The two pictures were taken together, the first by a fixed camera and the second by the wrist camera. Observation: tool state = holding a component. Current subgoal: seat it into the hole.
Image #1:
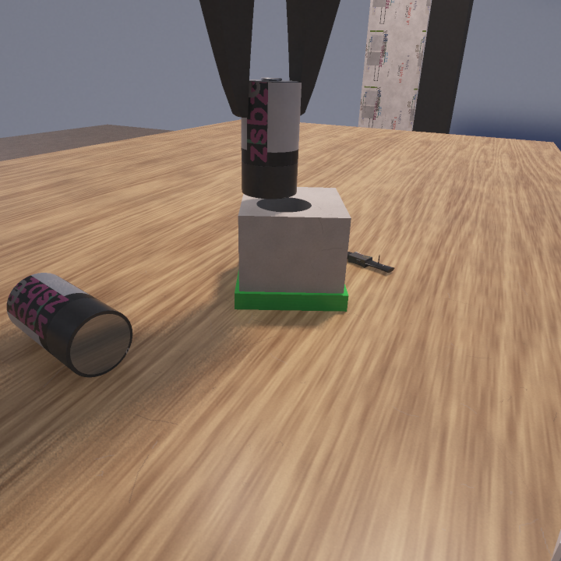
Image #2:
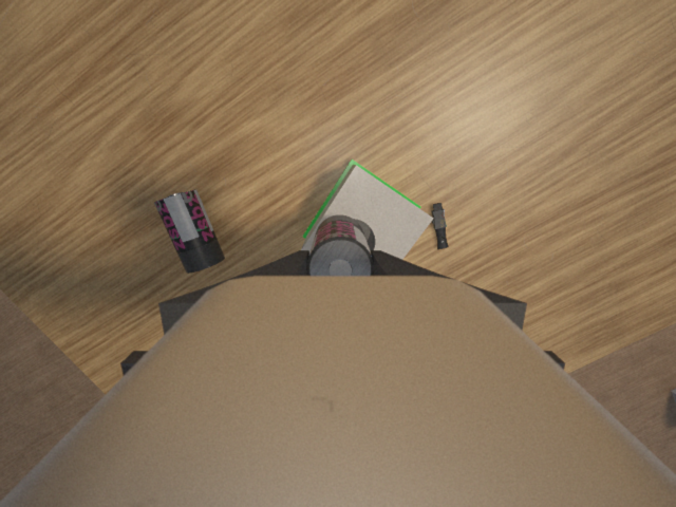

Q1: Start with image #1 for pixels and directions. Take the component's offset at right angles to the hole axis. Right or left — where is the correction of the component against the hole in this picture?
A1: Right
